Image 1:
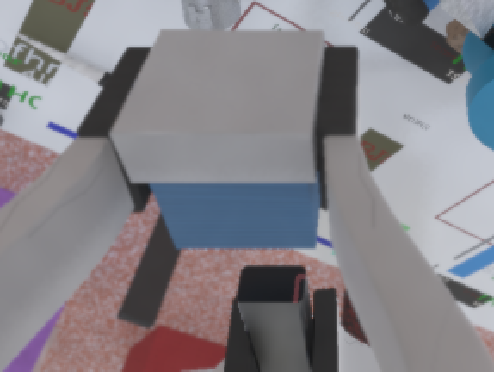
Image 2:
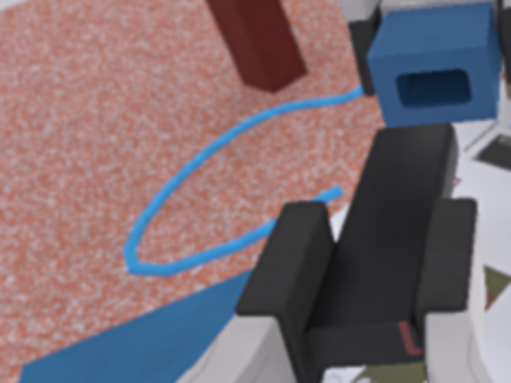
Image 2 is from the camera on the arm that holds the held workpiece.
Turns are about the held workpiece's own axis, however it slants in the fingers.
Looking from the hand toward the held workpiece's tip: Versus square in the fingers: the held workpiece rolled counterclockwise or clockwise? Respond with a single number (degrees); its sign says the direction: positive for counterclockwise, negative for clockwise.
5
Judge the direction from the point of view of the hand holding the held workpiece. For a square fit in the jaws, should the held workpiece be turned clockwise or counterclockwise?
clockwise
